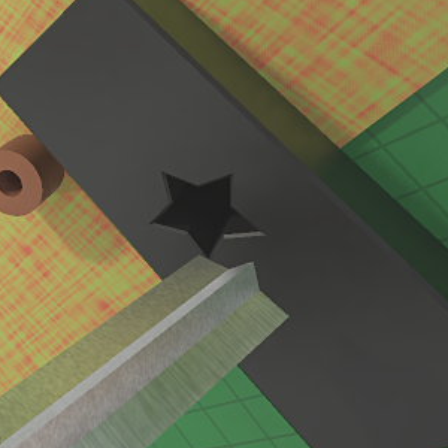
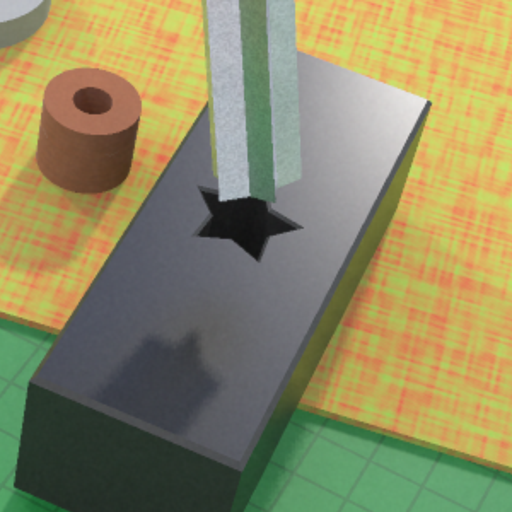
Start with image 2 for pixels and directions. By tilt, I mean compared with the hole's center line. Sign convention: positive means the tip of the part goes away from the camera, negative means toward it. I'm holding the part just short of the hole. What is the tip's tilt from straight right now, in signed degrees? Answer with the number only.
-13

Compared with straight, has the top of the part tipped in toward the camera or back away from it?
It has tipped 13 degrees back away from the camera.

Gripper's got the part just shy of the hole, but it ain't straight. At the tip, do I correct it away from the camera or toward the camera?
Away

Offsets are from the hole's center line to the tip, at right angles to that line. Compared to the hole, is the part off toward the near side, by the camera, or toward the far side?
Toward the near side, 11.5 mm.

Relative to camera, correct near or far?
Far

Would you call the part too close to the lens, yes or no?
Yes

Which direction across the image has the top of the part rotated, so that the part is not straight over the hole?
Left

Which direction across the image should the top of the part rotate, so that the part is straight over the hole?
Right

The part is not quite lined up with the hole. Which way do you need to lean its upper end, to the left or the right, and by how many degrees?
To the right, 15°

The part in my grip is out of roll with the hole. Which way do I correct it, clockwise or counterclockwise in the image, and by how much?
Clockwise, by 10°.
